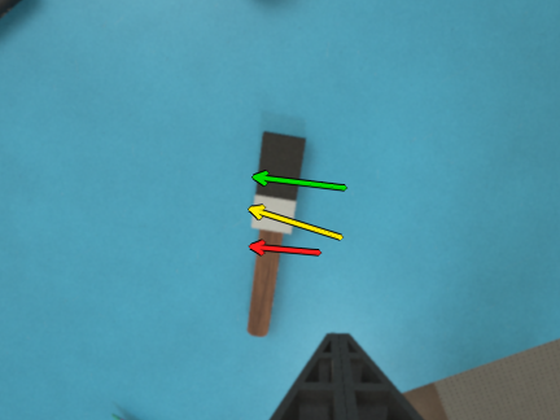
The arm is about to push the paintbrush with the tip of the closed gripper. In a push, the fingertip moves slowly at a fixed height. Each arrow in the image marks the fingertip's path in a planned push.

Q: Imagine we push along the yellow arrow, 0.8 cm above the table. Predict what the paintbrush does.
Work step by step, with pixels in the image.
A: The push goes from (340, 237) to (251, 209).
In the image, it goes mostly left.
The center of mass is at (271, 232).
The push's line passes above the center of mass.
Pushing left, above the center of mass, turns it counterclockwise.
Answer: It slides, and turns counterclockwise by about 25° (seen from above).
